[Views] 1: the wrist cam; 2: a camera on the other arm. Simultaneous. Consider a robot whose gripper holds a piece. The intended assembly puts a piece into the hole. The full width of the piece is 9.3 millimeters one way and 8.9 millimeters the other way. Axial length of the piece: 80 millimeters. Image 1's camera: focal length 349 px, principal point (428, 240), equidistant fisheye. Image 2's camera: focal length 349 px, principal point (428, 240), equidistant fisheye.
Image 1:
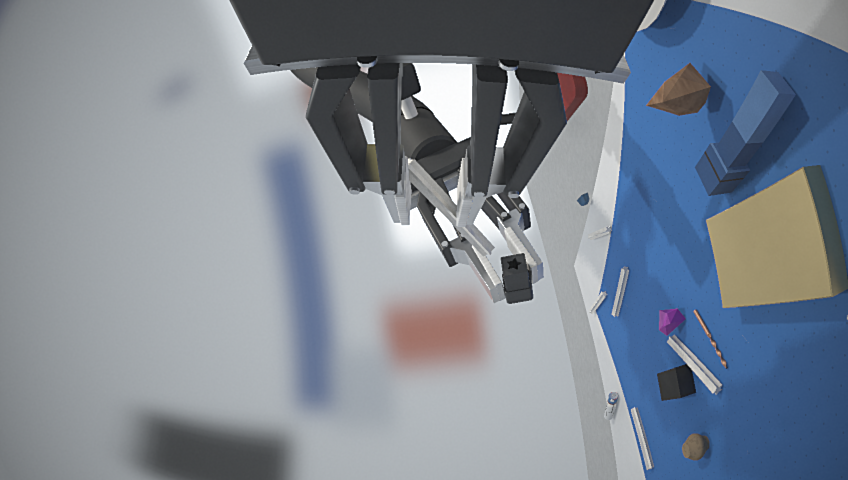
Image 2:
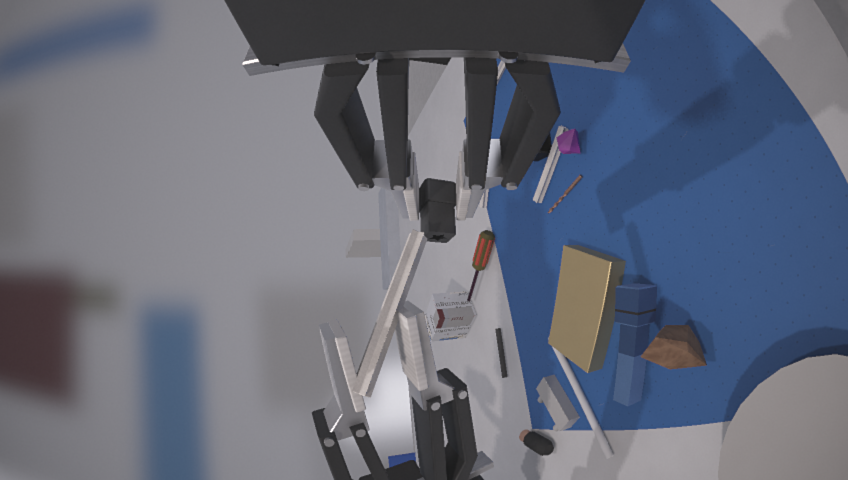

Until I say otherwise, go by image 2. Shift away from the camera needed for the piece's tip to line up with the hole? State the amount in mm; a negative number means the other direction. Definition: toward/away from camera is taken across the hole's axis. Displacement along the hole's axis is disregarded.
15.2
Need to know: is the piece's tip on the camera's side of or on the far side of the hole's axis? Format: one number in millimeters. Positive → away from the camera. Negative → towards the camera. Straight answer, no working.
-15.2
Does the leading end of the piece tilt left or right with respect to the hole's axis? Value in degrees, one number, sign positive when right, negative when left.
19
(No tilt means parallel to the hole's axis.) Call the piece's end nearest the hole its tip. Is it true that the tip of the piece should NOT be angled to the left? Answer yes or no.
no
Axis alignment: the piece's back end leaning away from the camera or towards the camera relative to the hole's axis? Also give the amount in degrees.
Towards, 7 degrees
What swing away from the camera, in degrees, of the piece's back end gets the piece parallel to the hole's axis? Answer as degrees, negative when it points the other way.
7
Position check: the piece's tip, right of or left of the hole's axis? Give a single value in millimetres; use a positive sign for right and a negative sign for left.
-9.9
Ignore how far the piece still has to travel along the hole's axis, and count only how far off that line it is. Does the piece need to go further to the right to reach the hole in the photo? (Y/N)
Y
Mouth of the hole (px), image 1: (513, 264)
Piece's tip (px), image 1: (488, 250)
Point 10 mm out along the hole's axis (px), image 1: (512, 253)
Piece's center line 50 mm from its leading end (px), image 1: (442, 201)
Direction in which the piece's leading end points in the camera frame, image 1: [0.61, 0.56, 0.56]
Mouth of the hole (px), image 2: (438, 237)
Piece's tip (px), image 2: (418, 234)
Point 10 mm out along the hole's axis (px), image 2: (438, 255)
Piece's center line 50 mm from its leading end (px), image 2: (383, 330)
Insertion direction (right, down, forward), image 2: [-0.02, -0.94, 0.34]
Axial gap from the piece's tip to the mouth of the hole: 3.6 mm
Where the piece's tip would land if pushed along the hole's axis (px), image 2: (418, 227)
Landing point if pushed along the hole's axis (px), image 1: (489, 254)
